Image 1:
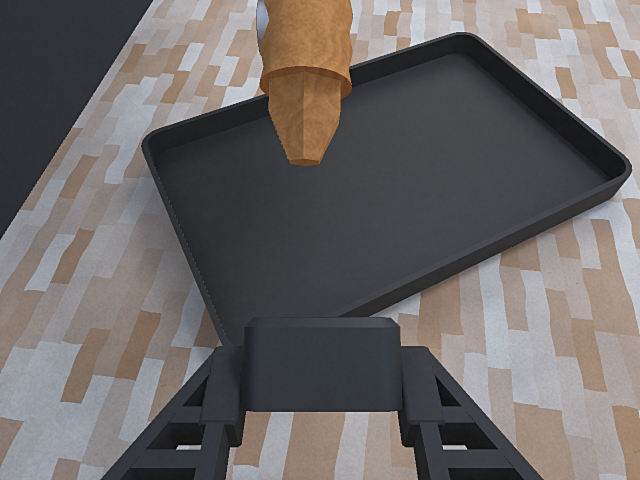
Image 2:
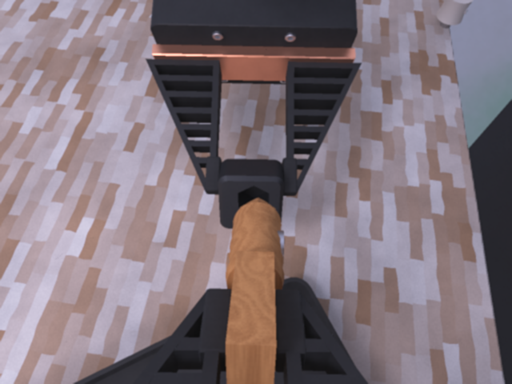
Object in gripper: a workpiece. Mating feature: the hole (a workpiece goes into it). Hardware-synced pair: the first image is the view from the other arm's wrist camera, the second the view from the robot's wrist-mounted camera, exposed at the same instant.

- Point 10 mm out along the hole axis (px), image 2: (253, 214)
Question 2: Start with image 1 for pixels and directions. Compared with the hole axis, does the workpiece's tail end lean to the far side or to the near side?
Near side
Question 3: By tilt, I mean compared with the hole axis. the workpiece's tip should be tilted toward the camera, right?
yes
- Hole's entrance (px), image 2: (253, 200)
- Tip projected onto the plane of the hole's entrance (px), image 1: (303, 317)
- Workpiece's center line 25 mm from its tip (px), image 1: (307, 23)
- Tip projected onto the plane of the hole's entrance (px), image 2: (258, 166)
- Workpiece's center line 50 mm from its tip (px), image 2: (253, 308)
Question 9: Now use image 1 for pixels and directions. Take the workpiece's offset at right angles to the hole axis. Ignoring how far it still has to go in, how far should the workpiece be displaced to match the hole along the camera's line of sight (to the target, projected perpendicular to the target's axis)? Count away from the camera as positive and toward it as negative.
+18 mm
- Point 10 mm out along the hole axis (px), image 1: (315, 268)
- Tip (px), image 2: (258, 204)
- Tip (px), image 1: (304, 162)
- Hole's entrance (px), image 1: (315, 317)
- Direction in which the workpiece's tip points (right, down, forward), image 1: [-0.02, 1.00, -0.05]
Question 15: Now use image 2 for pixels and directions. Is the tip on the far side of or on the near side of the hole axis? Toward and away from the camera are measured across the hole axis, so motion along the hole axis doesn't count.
Near side
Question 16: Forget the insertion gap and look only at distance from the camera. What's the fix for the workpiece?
Move it away from the camera.
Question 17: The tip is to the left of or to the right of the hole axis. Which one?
Right
